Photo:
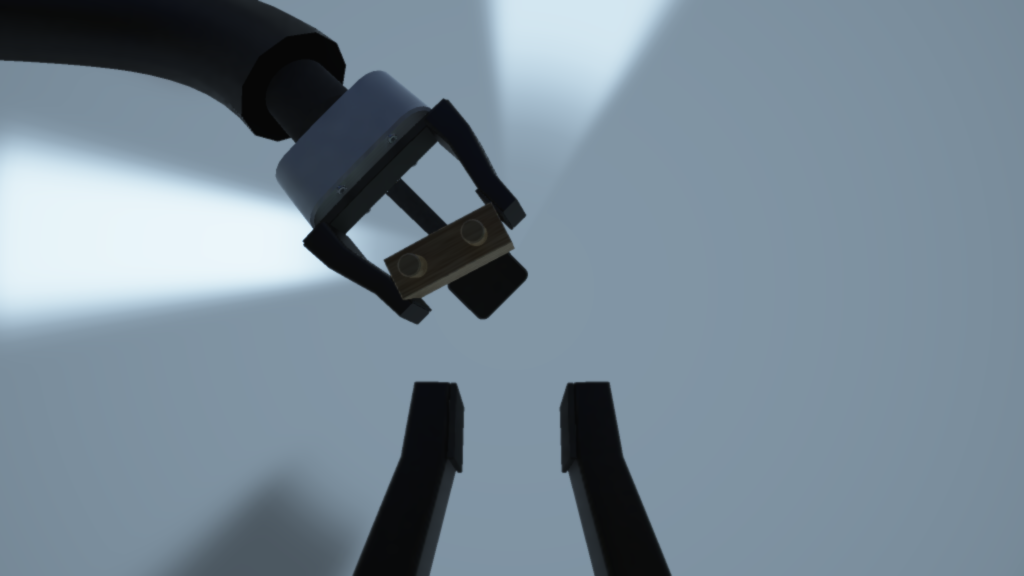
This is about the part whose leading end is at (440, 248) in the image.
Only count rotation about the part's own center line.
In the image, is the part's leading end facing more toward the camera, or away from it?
toward
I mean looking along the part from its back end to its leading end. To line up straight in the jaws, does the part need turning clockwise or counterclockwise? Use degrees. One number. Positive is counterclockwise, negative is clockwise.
-18
